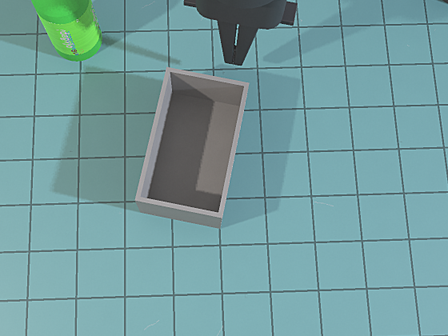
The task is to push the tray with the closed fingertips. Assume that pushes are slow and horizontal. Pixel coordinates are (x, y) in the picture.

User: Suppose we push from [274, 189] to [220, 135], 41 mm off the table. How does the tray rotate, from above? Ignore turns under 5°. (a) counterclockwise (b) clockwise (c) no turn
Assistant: a
